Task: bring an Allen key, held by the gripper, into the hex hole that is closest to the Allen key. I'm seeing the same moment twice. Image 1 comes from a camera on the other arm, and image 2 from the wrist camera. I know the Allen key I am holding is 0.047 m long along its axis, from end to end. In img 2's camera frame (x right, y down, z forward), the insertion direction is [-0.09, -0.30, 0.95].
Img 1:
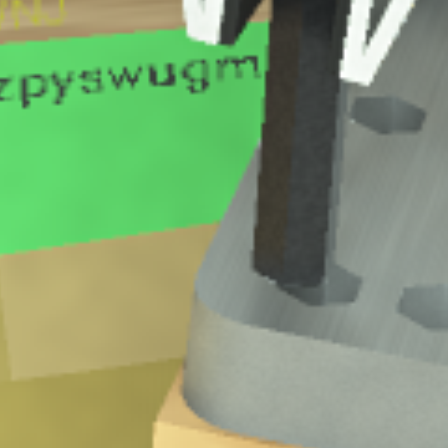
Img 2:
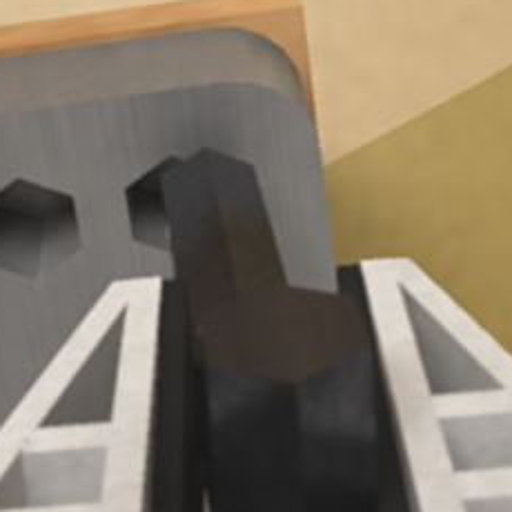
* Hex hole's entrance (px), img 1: [319, 282]
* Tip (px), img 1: [292, 269]
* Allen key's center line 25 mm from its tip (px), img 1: [311, 22]
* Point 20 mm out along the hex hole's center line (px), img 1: [346, 89]
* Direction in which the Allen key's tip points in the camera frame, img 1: [-0.09, 0.94, 0.34]
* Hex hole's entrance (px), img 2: [178, 207]
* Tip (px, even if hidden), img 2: [208, 192]
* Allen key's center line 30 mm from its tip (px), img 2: [263, 443]
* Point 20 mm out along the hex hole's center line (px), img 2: [188, 359]
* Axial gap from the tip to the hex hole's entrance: 1.9 mm
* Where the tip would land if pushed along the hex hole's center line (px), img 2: [207, 180]
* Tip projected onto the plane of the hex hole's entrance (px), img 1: [290, 287]
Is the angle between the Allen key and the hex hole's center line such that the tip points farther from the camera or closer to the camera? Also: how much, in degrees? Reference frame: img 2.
0 degrees
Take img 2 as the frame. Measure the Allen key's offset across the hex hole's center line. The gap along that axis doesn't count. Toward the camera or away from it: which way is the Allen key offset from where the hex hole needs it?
Toward
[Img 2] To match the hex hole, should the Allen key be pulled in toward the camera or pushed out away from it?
Pushed out
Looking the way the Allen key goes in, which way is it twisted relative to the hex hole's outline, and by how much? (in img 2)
Clockwise, 3°
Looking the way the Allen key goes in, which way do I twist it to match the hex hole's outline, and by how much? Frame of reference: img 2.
Counterclockwise, 3°
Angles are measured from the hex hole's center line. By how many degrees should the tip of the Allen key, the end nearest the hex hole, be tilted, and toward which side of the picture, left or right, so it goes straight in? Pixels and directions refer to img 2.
3° to the right
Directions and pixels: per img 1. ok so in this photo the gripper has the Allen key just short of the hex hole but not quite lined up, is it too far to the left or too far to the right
too far to the left
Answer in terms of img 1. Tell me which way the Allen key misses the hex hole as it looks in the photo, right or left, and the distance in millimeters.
Left, 2.6 millimeters
